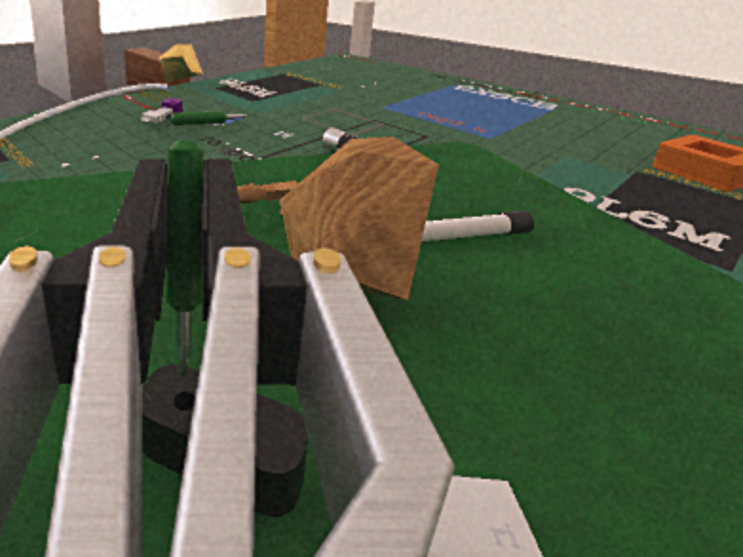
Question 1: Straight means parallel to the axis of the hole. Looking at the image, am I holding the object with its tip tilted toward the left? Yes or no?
Yes
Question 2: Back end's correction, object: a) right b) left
b
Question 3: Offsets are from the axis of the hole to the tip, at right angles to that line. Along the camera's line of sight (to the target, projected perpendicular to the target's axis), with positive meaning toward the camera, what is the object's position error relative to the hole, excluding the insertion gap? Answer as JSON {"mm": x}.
{"mm": 2.8}
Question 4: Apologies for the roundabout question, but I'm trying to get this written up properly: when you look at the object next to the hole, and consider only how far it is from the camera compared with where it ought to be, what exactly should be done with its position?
Move it farther from the camera
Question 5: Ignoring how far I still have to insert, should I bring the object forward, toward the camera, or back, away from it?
I should bring it back.
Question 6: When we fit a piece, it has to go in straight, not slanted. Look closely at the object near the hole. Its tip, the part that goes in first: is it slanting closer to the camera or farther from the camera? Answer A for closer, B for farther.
A
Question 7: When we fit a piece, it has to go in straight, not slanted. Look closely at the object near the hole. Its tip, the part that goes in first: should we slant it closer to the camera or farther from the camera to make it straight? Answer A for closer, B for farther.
B
